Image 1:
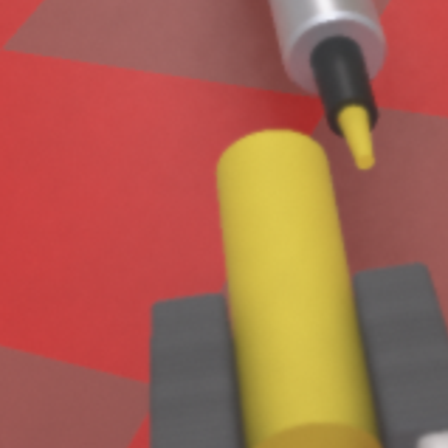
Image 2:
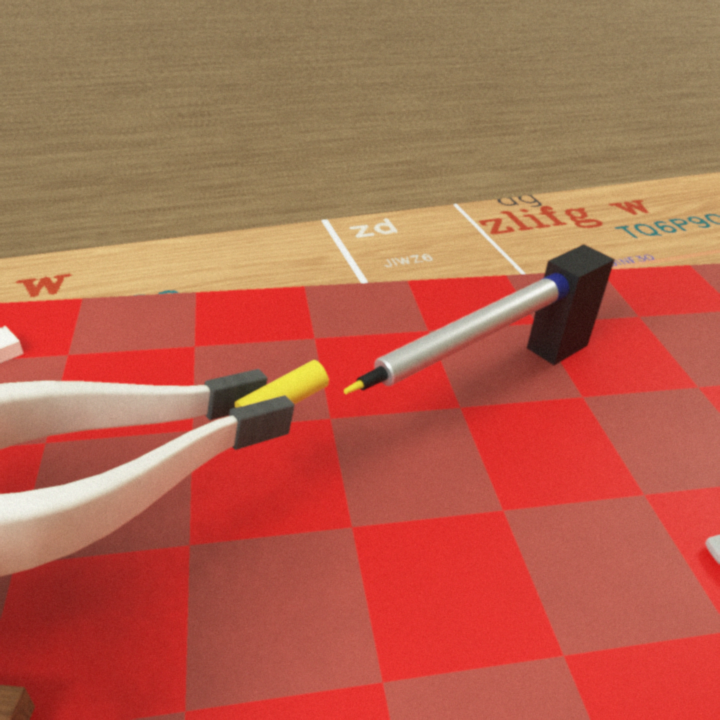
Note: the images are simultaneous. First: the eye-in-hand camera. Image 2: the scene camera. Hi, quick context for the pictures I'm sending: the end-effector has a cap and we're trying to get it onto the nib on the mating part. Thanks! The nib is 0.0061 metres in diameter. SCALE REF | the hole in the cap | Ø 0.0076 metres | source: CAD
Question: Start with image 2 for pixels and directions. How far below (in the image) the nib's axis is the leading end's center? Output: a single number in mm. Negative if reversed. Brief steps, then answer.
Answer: Leading end at (320, 373), nib at (345, 391)
Gap along the axis ≈ 4.4 mm
Pushed straight on, it lands at (329, 368)
Its miss has a component of 27.5 px up in the image
Scale that way ≈ 2.69 px/mm
Offset = 27.5 / 2.69 = 10.2 mm
Answer: -10.2
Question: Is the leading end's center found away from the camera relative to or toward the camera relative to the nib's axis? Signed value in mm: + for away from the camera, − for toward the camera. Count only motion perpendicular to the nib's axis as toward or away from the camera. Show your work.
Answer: Image 2: leading end at (320, 373), nib at (345, 391)
Image 1: leading end at (271, 168), nib at (365, 161)
Let g be the gap along the axis, d the offset away from image 2's camera, and s the offset downward in image 2
s ≈ -10.3 mm
In image 2 it looks 5.1 mm out along the axis: 0.88 g + 0.48 d + 0.01 s = 5.1
In image 1 it looks -8.9 mm across the axis (right is positive): -0.76 d + 0.65 s = -8.9
Solving: g = 4.3 mm, d = 2.9 mm
Answer: +2.9
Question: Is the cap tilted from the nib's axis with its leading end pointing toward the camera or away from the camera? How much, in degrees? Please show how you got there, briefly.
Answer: Leading end at (320, 373)
10 mm back along its center line: (298, 385)
If it were straight, that would be at (298, 383)
The difference has a component of 1.3 px away from the camera
At about 1.19 px/mm, that's 1.3 / 1.19 = 1.1 mm
Its tail end leans asin(1.1 / 10) = 6° that way, so its leading end points toward the camera
Answer: 6 degrees toward
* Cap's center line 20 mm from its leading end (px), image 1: (296, 332)
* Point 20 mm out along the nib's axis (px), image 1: (403, 299)
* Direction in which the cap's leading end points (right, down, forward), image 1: [-0.05, -0.63, 0.78]
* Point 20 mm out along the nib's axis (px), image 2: (301, 413)
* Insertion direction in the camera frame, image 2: [0.77, -0.37, 0.51]
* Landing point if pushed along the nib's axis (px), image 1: (266, 141)
